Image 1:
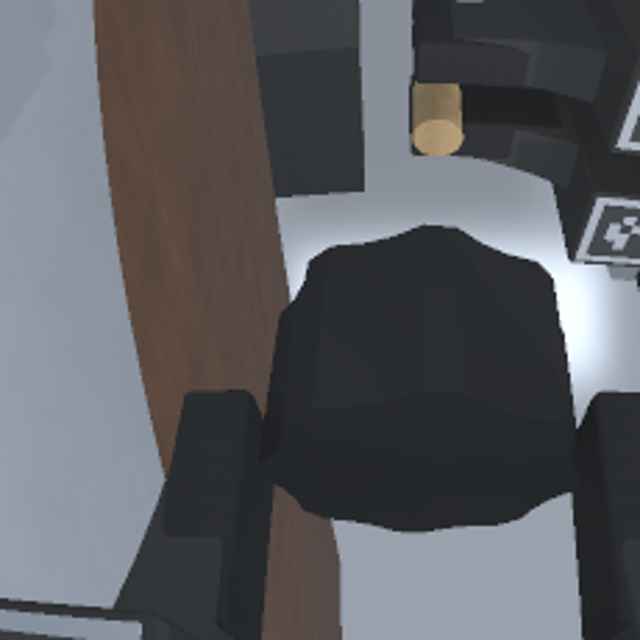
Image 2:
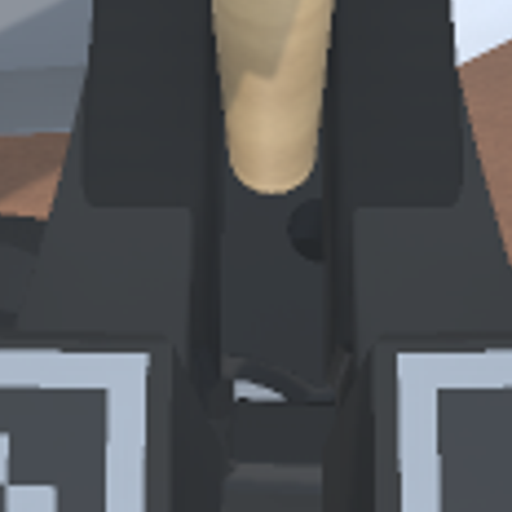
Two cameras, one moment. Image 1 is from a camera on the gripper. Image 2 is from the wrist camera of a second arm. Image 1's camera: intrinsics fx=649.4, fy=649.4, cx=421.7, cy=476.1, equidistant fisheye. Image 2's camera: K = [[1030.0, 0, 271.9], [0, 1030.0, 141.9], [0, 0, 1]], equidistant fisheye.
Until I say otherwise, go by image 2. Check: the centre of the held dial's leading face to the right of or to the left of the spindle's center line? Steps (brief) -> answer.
Leading end at (321, 229), spindle at (272, 151)
Gap along the axis ≈ 29.9 mm
Pushed straight on, it lands at (337, 131)
Its miss has a component of 63.1 px to the right
Scale that way ≈ 12.15 px/mm
Offset = 63.1 / 12.15 = 5.2 mm
So: right
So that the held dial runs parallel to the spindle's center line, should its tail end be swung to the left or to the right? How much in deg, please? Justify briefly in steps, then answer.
Leading end at (321, 229)
20 mm back along its center line: (304, 271)
If it were straight, that would be at (314, 271)
The difference has a component of 9.3 px to the left
At about 7.77 px/mm, that's 9.3 / 7.77 = 1.2 mm
Its tail end leans asin(1.2 / 20) = 3° that way, so its leading end points to the right
So: right, 3°
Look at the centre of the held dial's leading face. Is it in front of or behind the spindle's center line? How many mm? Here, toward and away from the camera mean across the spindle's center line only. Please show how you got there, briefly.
Image 2: leading end at (321, 229), spindle at (272, 151)
Image 1: leading end at (423, 326), spindle at (437, 138)
Let g be the gap along the axis, d the offset away from image 2's camera, and s the offset to the right in image 2
s ≈ 5.2 mm
In image 2 it looks 8.6 mm out along the axis: 0.34 g - 0.94 d + 0.08 s = 8.6
In image 1 it looks 22.9 mm out along the axis: 0.63 g + 0.01 d + 0.78 s = 22.9
Solving: g = 29.9 mm, d = 2.1 mm
So: behind, 2.1 mm
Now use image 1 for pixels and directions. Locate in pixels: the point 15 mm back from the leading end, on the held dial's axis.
(422, 434)
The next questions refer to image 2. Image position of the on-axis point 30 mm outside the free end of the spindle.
(272, 245)
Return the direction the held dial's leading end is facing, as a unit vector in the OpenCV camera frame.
[0.06, -0.35, -0.94]
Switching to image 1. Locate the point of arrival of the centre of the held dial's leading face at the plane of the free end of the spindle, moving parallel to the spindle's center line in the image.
(423, 164)
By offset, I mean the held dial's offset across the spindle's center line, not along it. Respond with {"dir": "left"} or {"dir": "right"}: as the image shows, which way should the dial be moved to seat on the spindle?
{"dir": "right"}
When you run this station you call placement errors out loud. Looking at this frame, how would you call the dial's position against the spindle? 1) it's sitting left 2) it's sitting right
1
